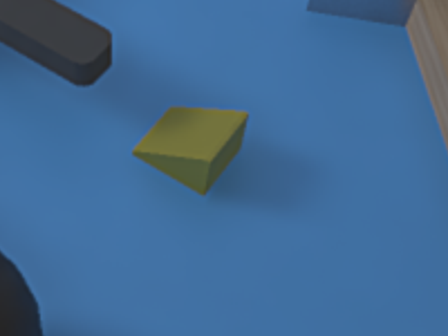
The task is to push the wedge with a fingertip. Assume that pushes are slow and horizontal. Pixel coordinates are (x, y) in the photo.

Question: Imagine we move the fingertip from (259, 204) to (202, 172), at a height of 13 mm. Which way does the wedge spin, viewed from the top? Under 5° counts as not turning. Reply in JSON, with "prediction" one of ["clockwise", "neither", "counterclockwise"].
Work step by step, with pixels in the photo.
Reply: In the photo, it goes mostly left.
The center of mass is at (197, 145). Projected to the push's height, it's at (198, 139).
The push's line passes below the center of mass.
Pushing left, below the center of mass, turns it clockwise.
Answer: {"prediction": "clockwise"}
